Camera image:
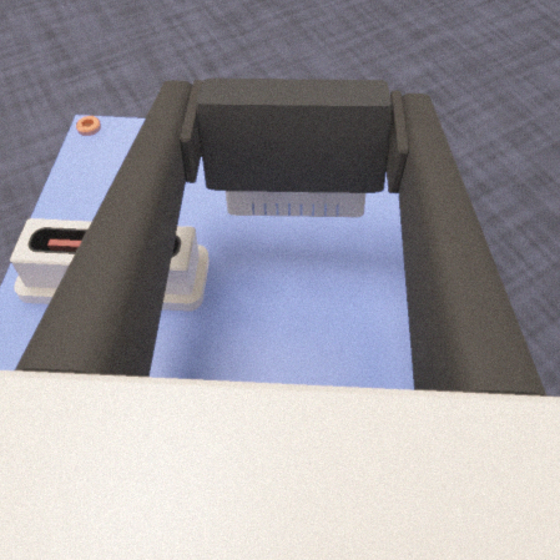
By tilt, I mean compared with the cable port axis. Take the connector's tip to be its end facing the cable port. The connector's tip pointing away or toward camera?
toward

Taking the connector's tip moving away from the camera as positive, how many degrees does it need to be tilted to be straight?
10°

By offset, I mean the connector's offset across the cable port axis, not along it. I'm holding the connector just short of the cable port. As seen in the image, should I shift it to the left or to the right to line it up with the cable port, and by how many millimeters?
To the left, 40.9 mm

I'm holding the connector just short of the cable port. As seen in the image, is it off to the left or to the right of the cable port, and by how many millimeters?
To the right, 40.9 mm
